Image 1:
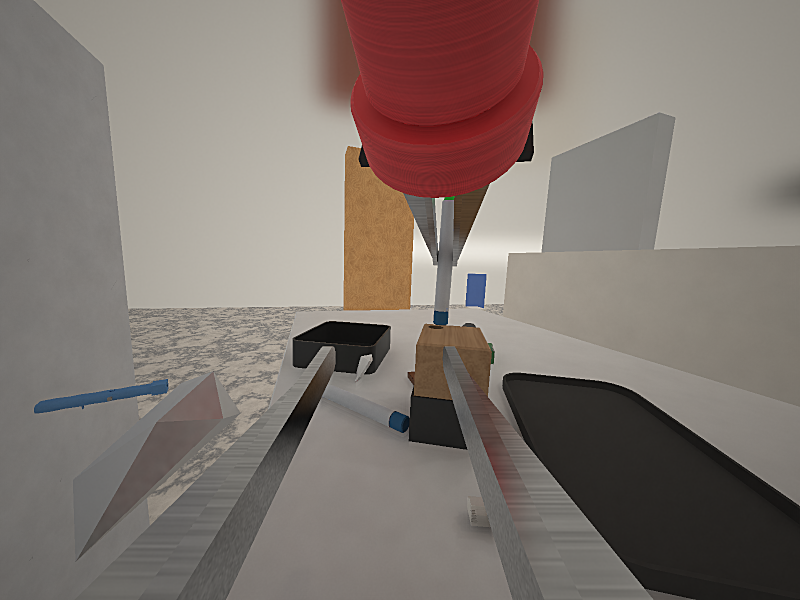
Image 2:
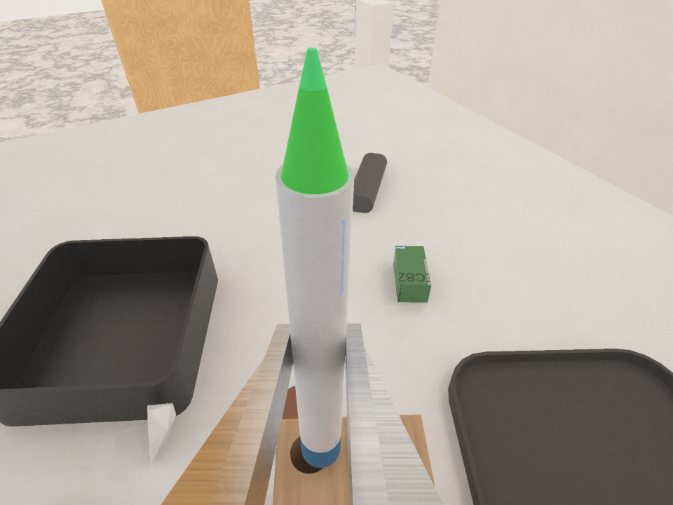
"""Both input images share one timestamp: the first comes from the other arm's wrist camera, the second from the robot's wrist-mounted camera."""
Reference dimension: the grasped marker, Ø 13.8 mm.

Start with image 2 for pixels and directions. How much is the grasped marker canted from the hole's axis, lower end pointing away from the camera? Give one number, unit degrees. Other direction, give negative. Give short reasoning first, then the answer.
If it were straight, the grasped marker would be seen about 23° from end-on
It's seen about 23° from end-on
Its tail end leans 23 - 23 = 0°
Answer: 0

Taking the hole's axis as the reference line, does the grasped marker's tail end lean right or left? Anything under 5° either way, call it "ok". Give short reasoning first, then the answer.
Lower end at (320, 448)
50 mm back along its center line: (319, 370)
If it were straight, that would be at (315, 371)
The difference has a component of 3.3 px right
At about 3.67 px/mm, that's 3.3 / 3.67 = 0.9 mm
Its tail end leans asin(0.9 / 50) = 1° that way, so its lower end points left
Answer: ok

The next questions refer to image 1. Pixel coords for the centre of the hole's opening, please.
(435, 327)

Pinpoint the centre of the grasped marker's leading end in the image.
(440, 324)

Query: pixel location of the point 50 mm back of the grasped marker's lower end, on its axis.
(444, 271)

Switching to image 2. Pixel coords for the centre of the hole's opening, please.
(309, 452)

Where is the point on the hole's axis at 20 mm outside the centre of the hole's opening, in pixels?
(307, 427)

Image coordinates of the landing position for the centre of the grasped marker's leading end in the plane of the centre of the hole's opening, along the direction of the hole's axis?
(321, 452)

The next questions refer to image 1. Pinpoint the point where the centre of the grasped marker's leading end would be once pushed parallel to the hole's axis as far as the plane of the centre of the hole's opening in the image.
(440, 327)
